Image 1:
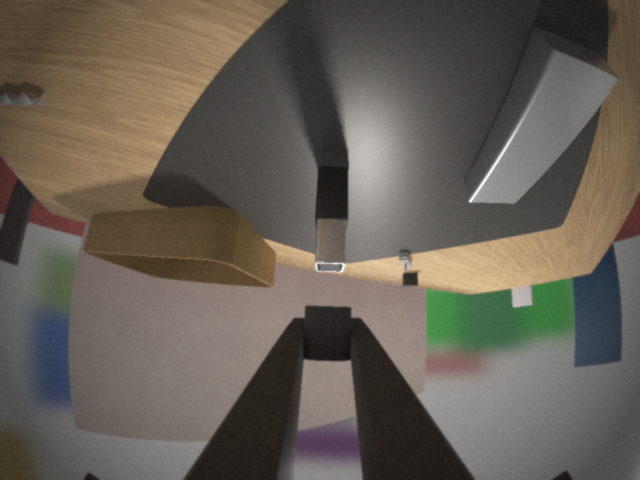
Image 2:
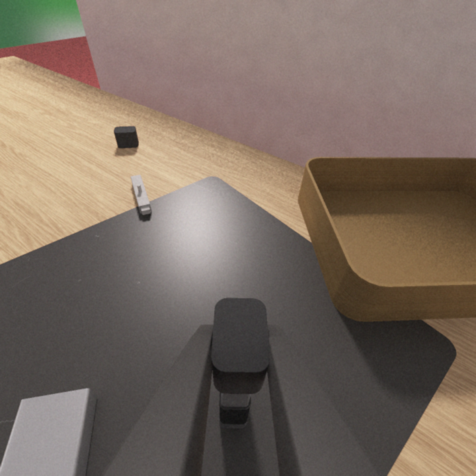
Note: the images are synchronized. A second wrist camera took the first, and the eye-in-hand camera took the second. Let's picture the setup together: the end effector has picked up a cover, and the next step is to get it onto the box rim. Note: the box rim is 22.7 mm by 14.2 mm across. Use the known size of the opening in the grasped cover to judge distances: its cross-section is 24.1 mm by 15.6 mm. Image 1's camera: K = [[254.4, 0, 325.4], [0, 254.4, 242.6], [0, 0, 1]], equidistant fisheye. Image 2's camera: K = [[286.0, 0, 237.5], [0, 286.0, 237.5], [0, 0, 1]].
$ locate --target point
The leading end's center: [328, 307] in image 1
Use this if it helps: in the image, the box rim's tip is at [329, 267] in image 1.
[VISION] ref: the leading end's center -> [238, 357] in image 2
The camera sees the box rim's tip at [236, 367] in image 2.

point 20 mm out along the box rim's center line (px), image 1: [328, 307]
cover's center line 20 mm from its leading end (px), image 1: [326, 349]
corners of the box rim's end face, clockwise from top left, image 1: [314, 262], [345, 263], [342, 272], [316, 271]
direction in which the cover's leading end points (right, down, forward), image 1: [0.03, -0.95, 0.30]
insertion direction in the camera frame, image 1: [0.04, -0.96, 0.29]
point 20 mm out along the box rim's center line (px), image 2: [238, 349]
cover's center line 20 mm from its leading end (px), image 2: [240, 335]
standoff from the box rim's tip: 20 mm
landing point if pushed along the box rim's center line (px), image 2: [236, 374]
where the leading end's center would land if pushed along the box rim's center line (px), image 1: [329, 266]
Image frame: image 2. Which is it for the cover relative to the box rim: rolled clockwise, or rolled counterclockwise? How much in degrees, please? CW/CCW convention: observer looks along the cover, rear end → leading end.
0°
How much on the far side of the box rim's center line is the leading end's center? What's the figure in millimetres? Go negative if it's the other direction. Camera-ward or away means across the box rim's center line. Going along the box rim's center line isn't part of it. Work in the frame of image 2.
-3
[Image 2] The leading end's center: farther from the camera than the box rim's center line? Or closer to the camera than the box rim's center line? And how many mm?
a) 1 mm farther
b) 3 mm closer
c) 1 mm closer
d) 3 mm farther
b
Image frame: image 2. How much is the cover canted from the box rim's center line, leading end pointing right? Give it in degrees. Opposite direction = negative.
0
